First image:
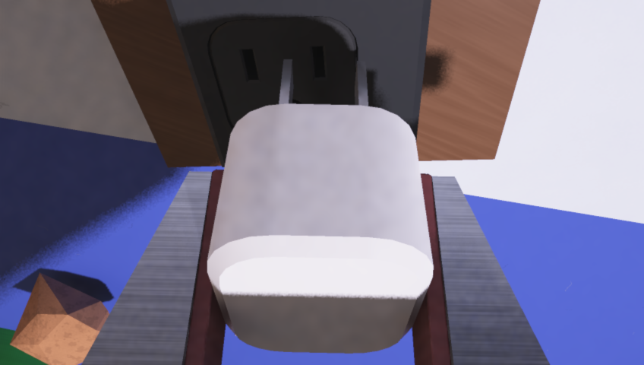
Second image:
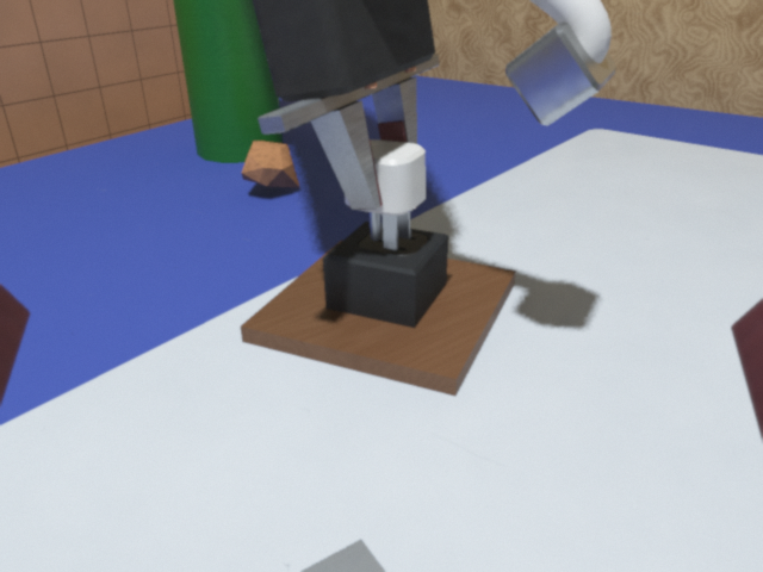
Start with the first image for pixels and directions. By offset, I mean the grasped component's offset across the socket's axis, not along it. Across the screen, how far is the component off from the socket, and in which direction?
7 mm to the right

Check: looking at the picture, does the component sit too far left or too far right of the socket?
Too far right

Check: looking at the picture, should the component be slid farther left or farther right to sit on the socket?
Farther left

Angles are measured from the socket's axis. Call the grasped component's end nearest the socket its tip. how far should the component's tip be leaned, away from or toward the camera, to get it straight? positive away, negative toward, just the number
+2°

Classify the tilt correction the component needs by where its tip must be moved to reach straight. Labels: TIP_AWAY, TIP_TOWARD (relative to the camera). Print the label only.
TIP_AWAY

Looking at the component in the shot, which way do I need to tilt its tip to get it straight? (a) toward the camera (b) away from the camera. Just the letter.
b

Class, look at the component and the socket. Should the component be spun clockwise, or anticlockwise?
anticlockwise

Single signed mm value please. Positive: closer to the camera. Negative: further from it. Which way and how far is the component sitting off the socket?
1

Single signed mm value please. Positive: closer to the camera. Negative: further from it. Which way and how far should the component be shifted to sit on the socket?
-1
